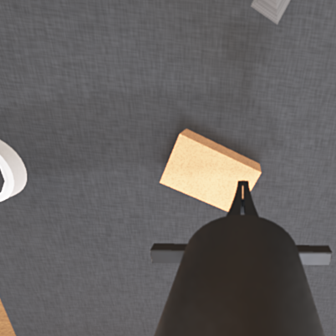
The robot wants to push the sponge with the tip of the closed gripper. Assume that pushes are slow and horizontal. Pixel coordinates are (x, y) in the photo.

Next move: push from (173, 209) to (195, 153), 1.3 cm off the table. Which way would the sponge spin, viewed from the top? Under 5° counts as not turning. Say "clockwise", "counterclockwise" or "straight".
clockwise
